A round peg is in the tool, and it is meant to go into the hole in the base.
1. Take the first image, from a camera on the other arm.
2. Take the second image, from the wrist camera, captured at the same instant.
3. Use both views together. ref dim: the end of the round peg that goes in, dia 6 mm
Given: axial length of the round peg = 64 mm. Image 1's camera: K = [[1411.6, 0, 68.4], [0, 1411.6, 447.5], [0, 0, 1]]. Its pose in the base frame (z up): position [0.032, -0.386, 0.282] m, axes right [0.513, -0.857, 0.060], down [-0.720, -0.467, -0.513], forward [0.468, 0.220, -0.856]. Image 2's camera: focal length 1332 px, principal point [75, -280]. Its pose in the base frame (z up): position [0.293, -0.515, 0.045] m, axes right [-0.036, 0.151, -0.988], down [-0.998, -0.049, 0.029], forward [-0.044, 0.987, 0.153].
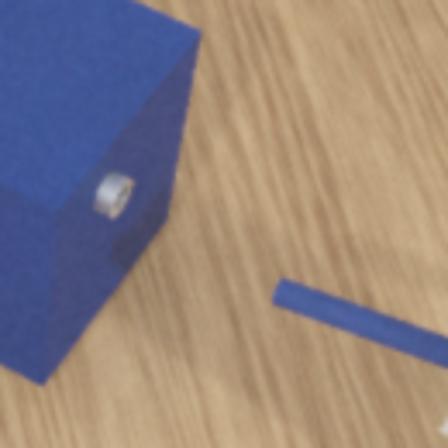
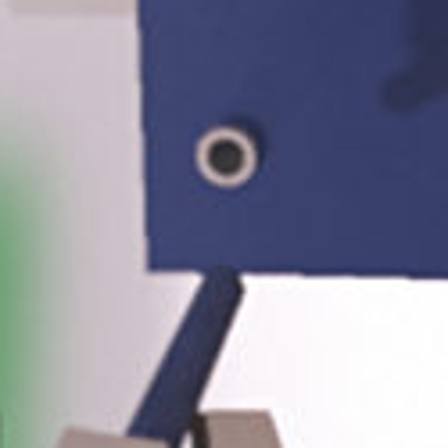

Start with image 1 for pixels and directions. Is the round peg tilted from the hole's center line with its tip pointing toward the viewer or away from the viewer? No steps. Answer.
Away

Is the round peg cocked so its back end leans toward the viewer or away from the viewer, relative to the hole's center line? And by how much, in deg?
6.9° toward

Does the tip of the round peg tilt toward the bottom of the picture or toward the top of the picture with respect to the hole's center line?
Down
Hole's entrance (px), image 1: [121, 198]
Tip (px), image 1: [278, 291]
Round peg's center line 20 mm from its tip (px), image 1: [370, 324]
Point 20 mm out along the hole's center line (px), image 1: [205, 240]
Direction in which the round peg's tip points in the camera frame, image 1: [-0.86, -0.37, 0.35]
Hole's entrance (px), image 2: [226, 157]
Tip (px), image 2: [223, 287]
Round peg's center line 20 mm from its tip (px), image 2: [188, 364]
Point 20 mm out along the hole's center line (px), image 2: [220, 209]
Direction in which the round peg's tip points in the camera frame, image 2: [0.31, -0.04, 0.95]
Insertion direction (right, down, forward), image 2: [0.15, -0.05, 0.99]
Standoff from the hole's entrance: 39 mm
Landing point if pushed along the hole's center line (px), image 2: [233, 173]
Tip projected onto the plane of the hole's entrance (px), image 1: [115, 209]
